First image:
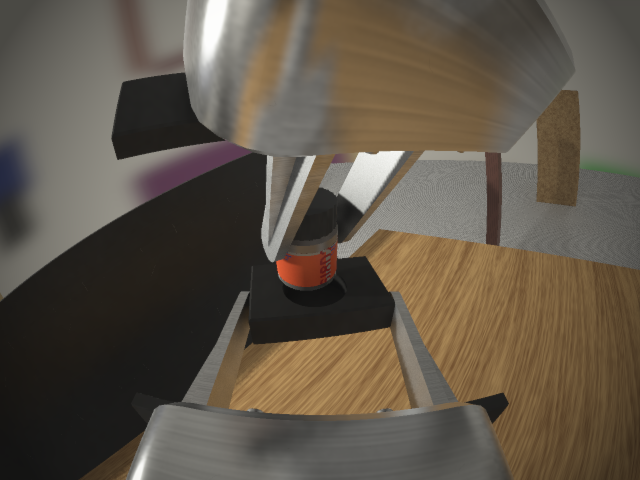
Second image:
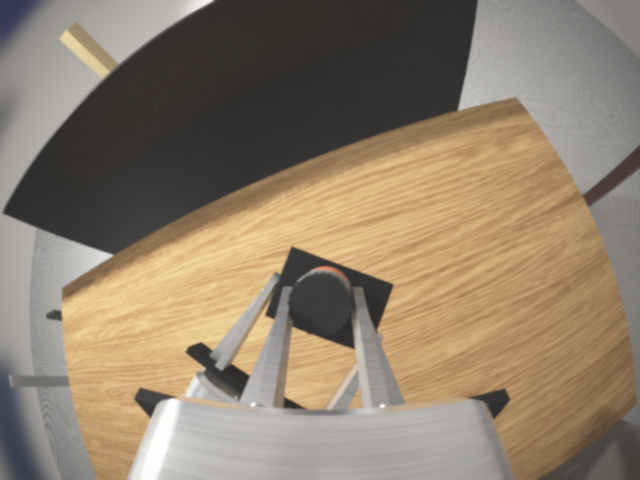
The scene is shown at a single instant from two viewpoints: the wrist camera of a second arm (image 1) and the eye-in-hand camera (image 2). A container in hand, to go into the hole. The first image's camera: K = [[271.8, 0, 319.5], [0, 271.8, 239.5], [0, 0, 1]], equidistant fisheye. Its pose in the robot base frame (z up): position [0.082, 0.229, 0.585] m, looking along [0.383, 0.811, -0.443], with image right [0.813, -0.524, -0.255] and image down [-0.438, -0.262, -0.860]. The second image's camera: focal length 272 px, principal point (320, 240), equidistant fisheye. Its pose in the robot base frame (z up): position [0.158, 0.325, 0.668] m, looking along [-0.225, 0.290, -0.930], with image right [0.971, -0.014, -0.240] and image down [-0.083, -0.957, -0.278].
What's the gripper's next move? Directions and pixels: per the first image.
Tilt the container's tail end 9 degrees farther from the camera, pivoting on its leading end. Shift the container 4 mm right and 7 mm closer to the camera. Then push it straight in.
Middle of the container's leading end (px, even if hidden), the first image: (307, 272)
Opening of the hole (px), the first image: (314, 286)
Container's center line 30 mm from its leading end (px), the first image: (305, 223)
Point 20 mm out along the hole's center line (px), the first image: (314, 251)
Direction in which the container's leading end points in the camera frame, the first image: [0.00, 0.82, 0.58]
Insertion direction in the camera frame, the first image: [-0.01, 0.89, 0.45]
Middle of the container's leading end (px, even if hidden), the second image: (325, 291)
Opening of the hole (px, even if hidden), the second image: (325, 304)
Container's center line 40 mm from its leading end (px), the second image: (319, 304)
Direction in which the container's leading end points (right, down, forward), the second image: [0.10, 0.04, 0.99]
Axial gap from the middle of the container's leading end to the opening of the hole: 4 mm
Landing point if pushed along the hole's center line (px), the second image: (325, 291)
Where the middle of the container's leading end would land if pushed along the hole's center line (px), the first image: (307, 278)
